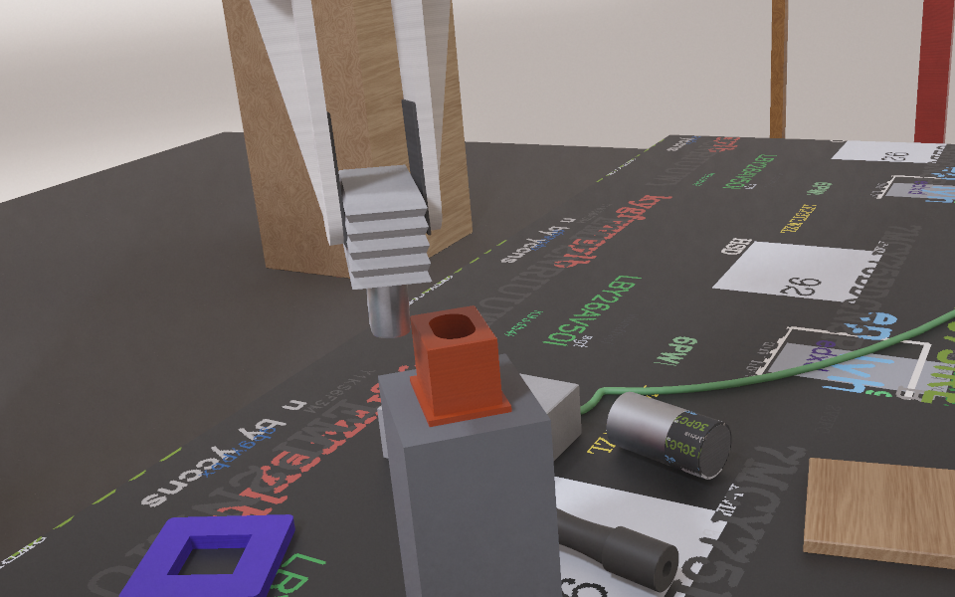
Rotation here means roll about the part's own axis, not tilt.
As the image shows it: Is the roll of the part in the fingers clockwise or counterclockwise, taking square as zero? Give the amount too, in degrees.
3 deg clockwise
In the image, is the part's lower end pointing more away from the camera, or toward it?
Away
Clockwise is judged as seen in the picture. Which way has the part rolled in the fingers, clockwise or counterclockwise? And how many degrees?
3 deg clockwise
